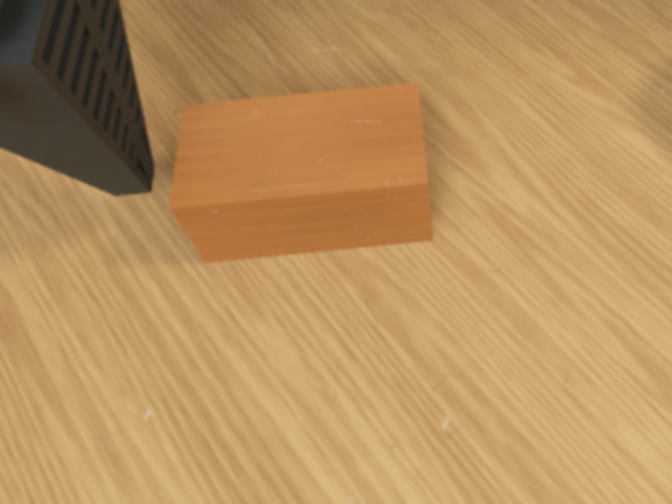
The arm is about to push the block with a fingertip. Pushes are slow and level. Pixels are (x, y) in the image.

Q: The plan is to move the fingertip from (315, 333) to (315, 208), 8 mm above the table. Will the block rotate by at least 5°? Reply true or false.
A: false
